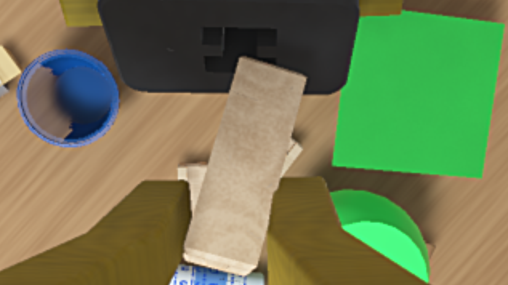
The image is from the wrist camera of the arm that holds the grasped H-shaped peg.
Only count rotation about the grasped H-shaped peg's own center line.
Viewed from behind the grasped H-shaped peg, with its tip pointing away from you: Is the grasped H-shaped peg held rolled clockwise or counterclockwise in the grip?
clockwise

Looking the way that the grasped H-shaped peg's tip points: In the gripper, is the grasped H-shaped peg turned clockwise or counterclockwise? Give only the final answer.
clockwise
